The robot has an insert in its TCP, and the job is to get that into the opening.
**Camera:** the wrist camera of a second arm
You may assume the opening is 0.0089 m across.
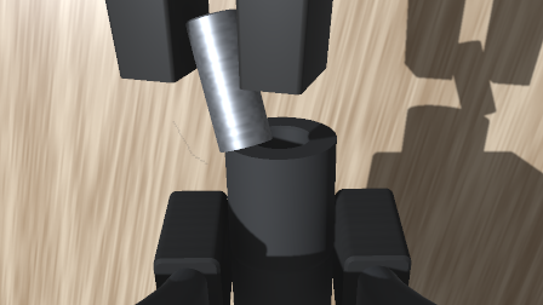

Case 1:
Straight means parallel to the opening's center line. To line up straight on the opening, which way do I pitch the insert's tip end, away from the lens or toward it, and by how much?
Away from the lens, 18°

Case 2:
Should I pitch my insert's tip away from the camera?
Yes.

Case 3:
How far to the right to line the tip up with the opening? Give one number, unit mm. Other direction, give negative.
4.9

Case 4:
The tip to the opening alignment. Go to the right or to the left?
right

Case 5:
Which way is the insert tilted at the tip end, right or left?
Right

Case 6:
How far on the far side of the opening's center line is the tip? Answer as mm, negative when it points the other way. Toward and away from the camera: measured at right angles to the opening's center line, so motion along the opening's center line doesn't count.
-17.8

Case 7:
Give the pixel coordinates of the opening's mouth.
x=280, y=136

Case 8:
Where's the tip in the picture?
x=246, y=145

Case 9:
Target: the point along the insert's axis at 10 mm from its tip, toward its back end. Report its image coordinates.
x=225, y=67

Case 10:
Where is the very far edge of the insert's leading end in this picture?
x=248, y=142

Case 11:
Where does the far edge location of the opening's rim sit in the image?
x=279, y=126

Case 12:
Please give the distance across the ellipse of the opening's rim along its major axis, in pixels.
56

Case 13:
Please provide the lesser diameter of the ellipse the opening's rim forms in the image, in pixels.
21

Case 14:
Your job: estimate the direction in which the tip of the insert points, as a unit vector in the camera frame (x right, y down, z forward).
[0.24, 0.95, 0.20]

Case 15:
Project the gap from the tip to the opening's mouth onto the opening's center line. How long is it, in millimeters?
6.2 mm

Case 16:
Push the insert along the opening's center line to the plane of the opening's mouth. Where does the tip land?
x=247, y=188
